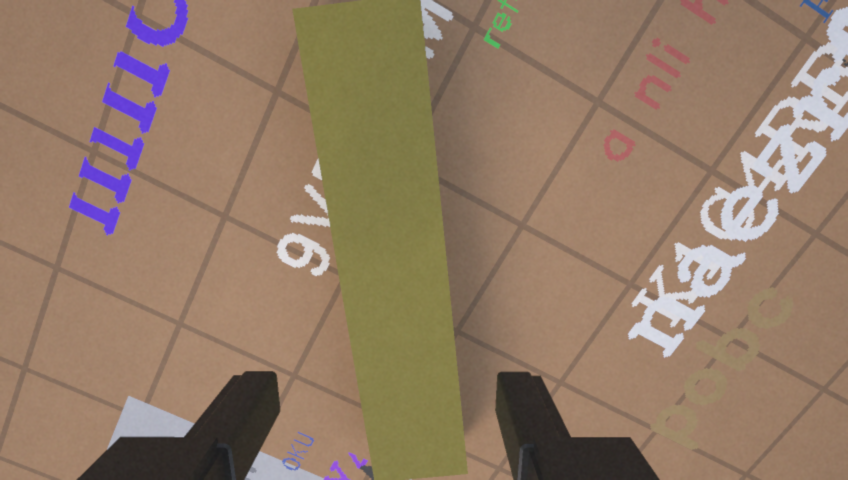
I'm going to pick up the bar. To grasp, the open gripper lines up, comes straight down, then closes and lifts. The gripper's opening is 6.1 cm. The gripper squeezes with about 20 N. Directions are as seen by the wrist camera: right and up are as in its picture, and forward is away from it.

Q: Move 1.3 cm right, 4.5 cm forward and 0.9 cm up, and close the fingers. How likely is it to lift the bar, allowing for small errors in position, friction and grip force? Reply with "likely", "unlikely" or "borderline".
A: borderline

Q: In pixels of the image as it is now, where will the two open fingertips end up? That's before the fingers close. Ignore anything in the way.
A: [353, 326] and [507, 326]

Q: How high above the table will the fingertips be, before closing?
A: 1.2 cm
